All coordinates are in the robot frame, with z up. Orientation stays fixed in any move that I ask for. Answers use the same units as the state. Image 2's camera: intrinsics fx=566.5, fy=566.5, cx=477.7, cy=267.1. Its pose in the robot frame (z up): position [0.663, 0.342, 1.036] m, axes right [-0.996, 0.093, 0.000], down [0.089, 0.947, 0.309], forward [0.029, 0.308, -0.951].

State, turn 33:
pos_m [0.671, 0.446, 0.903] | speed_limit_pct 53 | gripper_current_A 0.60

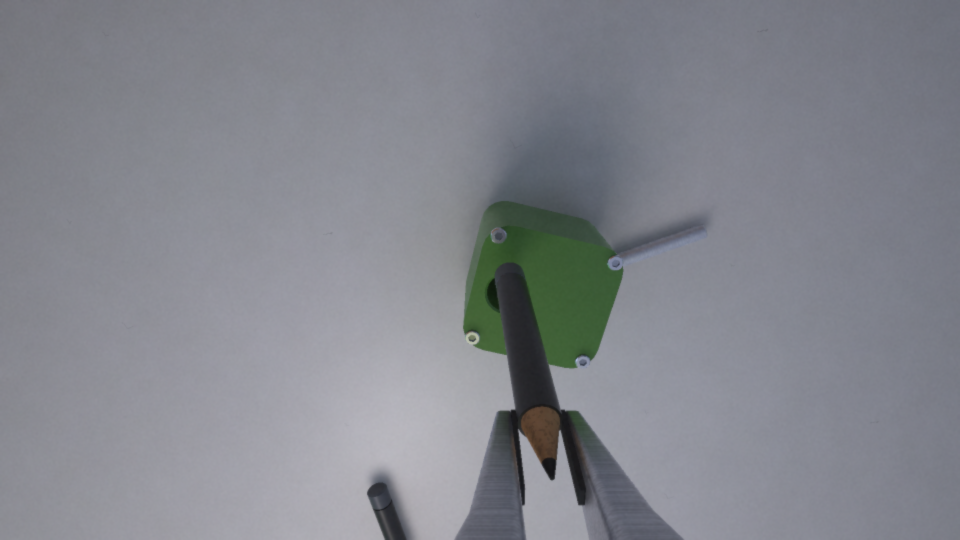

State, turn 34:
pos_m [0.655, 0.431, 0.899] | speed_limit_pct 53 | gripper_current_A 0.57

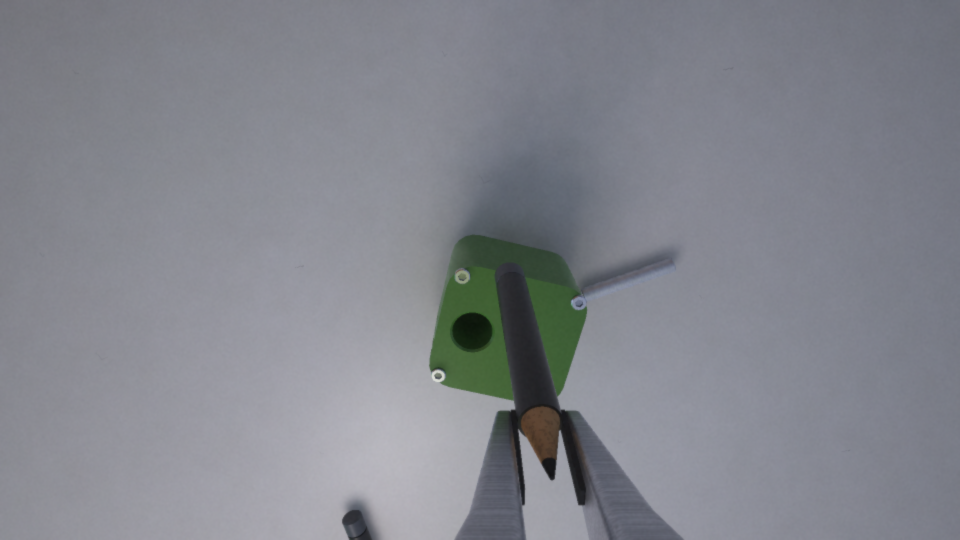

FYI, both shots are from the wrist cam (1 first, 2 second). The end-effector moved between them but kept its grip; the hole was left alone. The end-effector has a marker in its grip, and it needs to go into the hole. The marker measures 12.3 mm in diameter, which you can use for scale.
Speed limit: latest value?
53%

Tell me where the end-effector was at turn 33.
[0.671, 0.446, 0.903]
